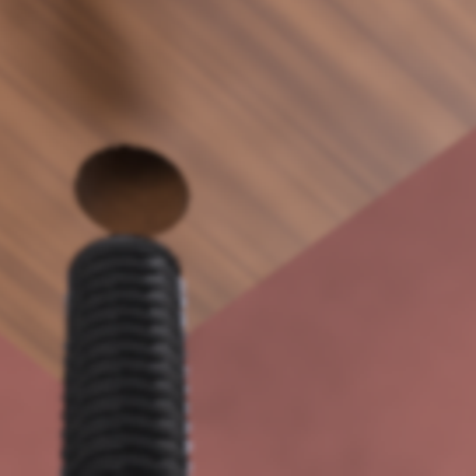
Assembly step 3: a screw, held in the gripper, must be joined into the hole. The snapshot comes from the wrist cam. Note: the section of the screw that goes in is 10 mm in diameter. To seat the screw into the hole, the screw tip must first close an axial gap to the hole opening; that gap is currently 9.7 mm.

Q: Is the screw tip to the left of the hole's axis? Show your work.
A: Tip at x=125, y=271, hole at x=131, y=191
Gap along the axis ≈ 9.7 mm
Pushed straight in, it lands at x=139, y=192
Its miss has a component of 7.9 px to the right
Scale that way ≈ 11.25 px/mm
Offset = 7.9 / 11.25 = 0.7 mm
Answer: No
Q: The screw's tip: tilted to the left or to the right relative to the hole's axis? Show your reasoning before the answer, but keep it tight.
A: Tip at x=125, y=271
10 mm back along its center line: x=125, y=375
If it were straight, that would be at x=108, y=363
The difference has a component of 19.0 px to the right
At about 12.78 px/mm, that's 19.0 / 12.78 = 1.5 mm
Its back end leans asin(1.5 / 10) = 9° that way, so its tip points to the left
Answer: Left
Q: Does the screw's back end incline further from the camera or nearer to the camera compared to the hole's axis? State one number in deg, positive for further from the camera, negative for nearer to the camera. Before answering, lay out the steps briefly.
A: If it were straight, the screw would be seen about 44° from end-on
It's seen about 50° from end-on
Its back end leans 50 - 44 = 6° further from the camera, so its tip points nearer to the camera
Answer: 6
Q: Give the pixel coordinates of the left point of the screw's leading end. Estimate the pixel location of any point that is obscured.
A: x=68, y=266
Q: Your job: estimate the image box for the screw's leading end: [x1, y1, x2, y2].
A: [68, 231, 181, 309]
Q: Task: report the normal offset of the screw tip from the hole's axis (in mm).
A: 0.7 mm
